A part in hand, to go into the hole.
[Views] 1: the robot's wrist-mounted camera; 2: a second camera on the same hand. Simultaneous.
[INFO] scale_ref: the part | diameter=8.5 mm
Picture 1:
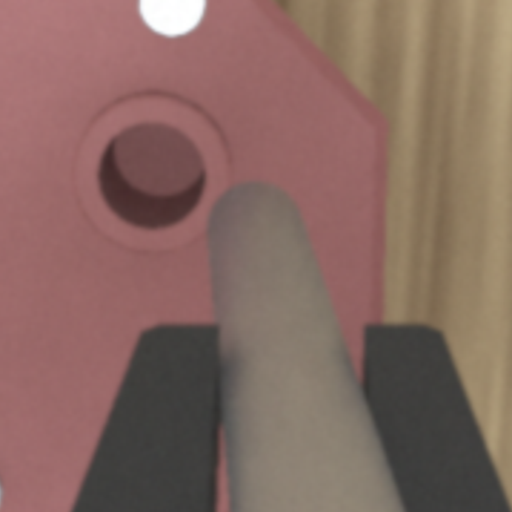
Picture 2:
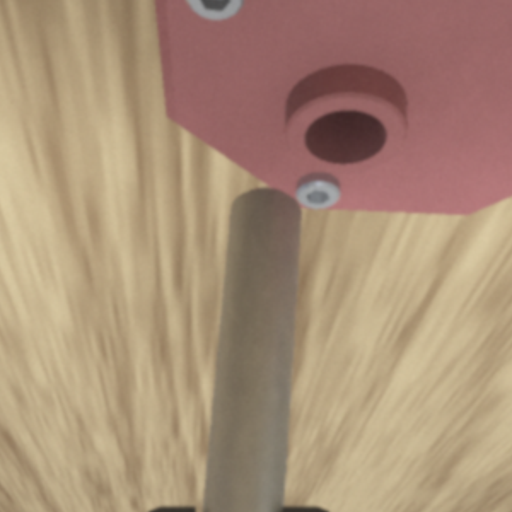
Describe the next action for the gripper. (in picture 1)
Swing the part's back end 4 degrees toward the top of the picture, pivoting on its leading end. Shift the part 0.0096 m to the left and 0.0028 m toward the top of the picture. Then push it straight in.
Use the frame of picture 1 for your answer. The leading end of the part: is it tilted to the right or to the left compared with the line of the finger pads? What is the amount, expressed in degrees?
left, 4 degrees
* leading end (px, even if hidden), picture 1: (254,225)
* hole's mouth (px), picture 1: (151,176)
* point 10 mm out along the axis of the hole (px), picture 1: (146,191)
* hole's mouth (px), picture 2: (345,138)
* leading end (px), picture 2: (266,204)
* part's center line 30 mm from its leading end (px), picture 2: (249,433)
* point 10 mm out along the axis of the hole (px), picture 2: (344,207)
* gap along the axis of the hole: 0.0119 m
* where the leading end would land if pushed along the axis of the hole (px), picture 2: (270,120)
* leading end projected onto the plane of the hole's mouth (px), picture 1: (251,204)
